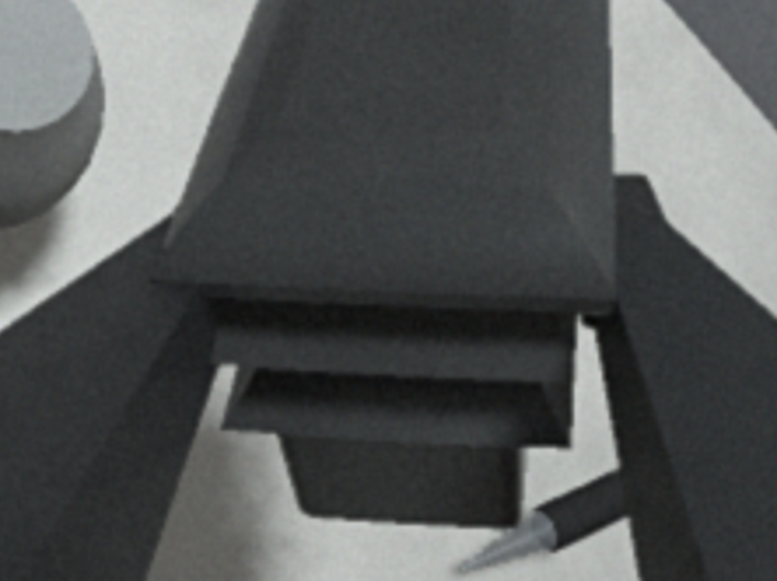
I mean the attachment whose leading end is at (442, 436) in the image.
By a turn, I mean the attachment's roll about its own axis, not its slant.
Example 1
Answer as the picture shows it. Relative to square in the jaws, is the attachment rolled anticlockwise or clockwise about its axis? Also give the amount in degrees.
clockwise, 4°
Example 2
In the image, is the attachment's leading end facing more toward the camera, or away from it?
away
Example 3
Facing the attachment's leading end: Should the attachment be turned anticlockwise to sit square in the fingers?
no
